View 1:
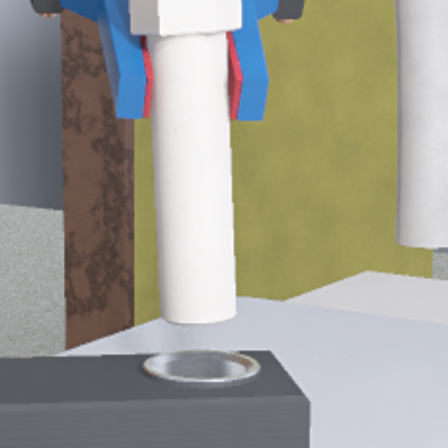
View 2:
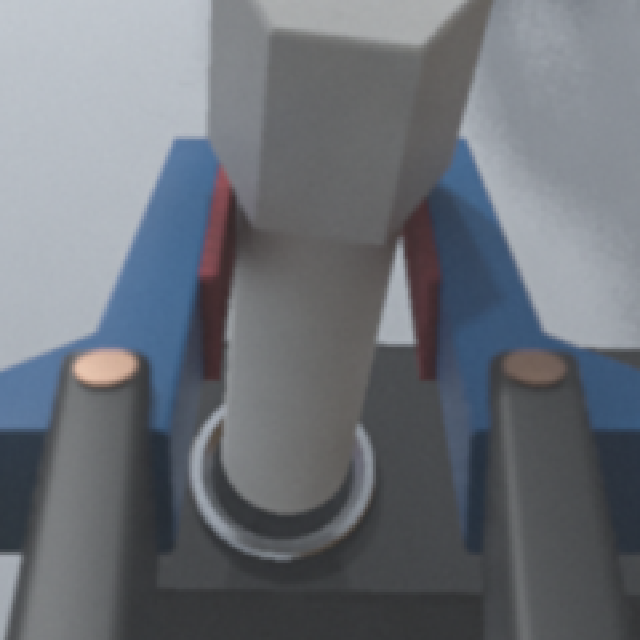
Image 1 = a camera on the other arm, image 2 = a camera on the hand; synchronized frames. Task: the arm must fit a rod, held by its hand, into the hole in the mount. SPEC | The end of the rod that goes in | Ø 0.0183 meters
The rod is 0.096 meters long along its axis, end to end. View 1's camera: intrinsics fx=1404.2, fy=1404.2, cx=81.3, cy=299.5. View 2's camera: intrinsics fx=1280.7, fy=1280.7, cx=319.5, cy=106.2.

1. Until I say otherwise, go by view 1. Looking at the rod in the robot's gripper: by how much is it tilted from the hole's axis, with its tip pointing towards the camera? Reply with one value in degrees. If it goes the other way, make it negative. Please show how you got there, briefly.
If it were straight, the rod would be seen about 77° from end-on
It's seen about 76° from end-on
Its rear end leans 77 - 76 = 1° nearer to the camera, so its tip points further from the camera
Answer: -1
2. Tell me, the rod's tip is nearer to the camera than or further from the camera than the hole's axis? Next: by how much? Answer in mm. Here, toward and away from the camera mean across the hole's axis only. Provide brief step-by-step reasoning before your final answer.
View 1: tip at (198, 317), hole at (201, 364)
View 2: tip at (285, 455), hole at (283, 465)
Let g be the gap along the axis, d the offset away from view 1's camera, and s the offset to the right in view 1
s ≈ -0.8 mm
In view 1 it looks 11.2 mm out along the axis: 0.96 g + 0.26 d = 11.2
In view 2 it looks 1.5 mm out along the axis: 0.43 g - 0.89 d + 0.13 s = 1.5
Solving: g = 10.7 mm, d = 3.4 mm
Answer: Further, 3.4 mm
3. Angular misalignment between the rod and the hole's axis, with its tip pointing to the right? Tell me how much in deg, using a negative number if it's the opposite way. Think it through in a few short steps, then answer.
Tip at (198, 317)
50 mm back along its center line: (189, 110)
If it were straight, that would be at (199, 109)
The difference has a component of 10.2 px to the left
At about 4.29 px/mm, that's 10.2 / 4.29 = 2.4 mm
Its rear end leans asin(2.4 / 50) = 3° that way, so its tip points to the right
Answer: 3
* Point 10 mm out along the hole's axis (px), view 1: (201, 324)
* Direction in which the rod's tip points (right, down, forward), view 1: [0.06, 0.97, 0.23]
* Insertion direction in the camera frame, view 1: [0.01, 0.98, 0.22]
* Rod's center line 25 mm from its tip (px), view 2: (298, 365)
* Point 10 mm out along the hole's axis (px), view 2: (284, 434)
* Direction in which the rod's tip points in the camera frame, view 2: [-0.08, 0.66, 0.74]
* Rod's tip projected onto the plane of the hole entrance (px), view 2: (284, 487)
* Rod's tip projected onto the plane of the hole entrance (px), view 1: (198, 360)
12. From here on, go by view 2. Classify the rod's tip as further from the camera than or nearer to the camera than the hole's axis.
Nearer
